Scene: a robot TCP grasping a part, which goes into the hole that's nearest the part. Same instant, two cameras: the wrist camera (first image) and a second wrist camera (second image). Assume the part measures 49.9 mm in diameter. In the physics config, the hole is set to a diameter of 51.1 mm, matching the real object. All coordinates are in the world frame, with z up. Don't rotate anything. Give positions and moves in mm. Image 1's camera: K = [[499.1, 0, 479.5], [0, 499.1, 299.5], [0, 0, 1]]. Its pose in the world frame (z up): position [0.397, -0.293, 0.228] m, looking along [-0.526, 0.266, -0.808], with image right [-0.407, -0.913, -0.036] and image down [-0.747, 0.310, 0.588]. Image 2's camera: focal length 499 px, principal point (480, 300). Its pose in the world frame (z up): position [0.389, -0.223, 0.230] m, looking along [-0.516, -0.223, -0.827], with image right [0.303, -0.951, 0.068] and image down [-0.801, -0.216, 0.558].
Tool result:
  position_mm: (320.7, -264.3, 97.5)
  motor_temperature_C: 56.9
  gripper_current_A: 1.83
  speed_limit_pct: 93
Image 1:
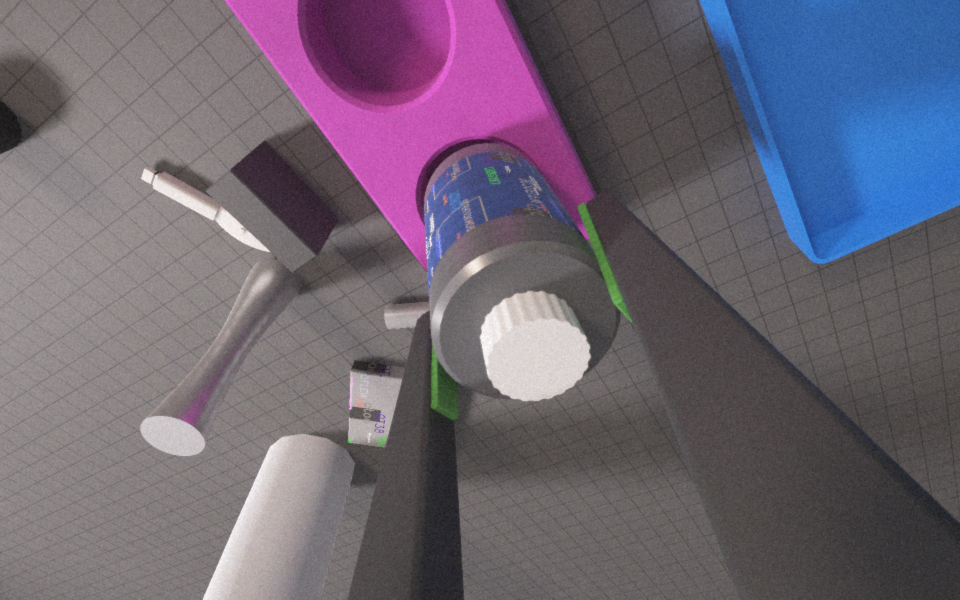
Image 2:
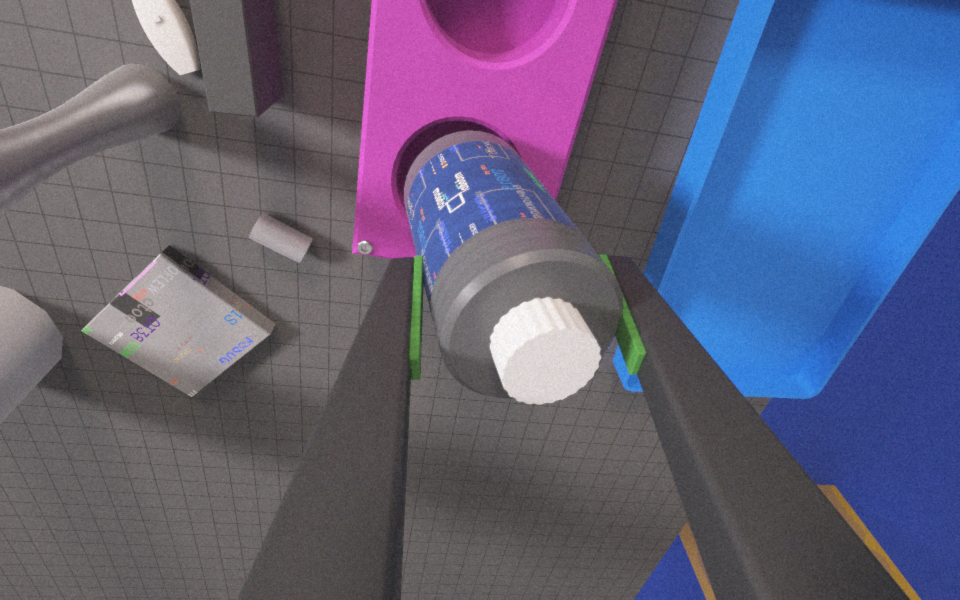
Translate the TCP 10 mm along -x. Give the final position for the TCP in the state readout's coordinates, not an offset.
(310.7, -264.3, 97.5)

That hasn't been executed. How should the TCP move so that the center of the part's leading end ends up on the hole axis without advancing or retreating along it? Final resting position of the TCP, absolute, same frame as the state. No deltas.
(320.1, -261.8, 97.5)
